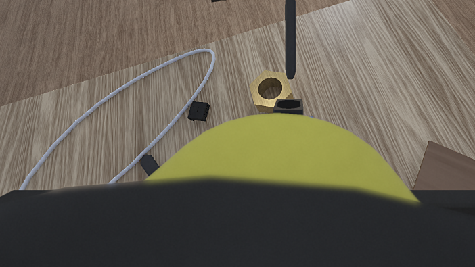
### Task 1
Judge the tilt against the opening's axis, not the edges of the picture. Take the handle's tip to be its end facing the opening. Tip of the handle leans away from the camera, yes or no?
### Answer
No
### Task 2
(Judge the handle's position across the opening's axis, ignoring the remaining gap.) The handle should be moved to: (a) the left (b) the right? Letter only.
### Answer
a
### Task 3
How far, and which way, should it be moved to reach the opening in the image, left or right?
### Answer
1.0 mm left
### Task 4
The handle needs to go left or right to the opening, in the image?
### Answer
Left
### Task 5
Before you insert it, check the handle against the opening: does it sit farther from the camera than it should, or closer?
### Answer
Farther
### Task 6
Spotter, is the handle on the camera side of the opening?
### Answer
No
